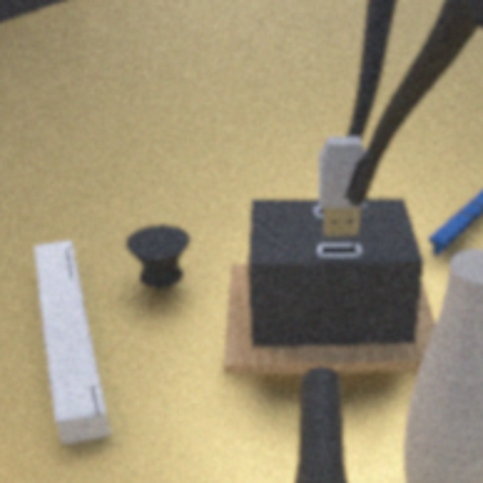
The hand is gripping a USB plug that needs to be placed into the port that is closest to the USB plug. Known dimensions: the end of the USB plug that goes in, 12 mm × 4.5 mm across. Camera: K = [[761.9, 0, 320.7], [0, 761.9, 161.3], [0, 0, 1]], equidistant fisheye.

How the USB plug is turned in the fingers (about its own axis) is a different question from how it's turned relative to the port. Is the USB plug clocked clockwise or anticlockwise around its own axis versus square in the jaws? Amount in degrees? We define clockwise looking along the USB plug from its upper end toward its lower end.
Hard to tell from this view: somewhere between 32.0° clockwise and 1.0° anticlockwise. I'd look again from closer, or from another side.
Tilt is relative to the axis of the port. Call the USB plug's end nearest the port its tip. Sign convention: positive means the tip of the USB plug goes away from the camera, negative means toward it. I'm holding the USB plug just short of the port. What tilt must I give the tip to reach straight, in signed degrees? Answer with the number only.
-4.8
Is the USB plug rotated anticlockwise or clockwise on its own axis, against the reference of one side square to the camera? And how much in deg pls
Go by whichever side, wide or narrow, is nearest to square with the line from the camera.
Unclear from this view: probably between 0.0° and 32.0° anticlockwise. I'd look again from closer, or from another side.
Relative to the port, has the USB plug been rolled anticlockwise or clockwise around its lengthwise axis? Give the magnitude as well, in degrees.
Hard to tell from this view: somewhere between 23.0° clockwise and 9.0° anticlockwise. I'd look again from closer, or from another side.
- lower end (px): x=340, y=231
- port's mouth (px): x=339, y=250
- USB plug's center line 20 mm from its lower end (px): x=342, y=182
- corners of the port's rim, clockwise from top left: x=320, y=246, x=356, y=245, x=358, y=253, x=321, y=254
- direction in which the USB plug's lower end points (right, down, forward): [-0.02, 0.86, 0.50]
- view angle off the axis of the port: 57.9°
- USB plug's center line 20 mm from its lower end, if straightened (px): x=342, y=179
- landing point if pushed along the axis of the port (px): x=340, y=250
